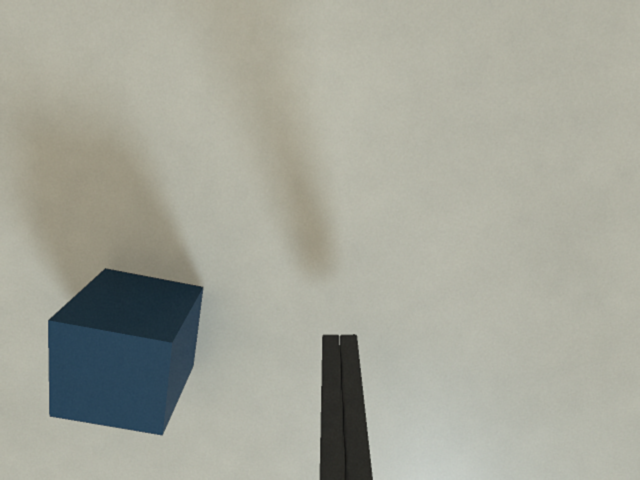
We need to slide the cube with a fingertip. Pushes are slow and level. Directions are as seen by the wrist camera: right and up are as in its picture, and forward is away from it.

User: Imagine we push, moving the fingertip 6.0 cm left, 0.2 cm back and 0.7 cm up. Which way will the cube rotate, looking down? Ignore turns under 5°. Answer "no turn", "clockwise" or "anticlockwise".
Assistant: anticlockwise
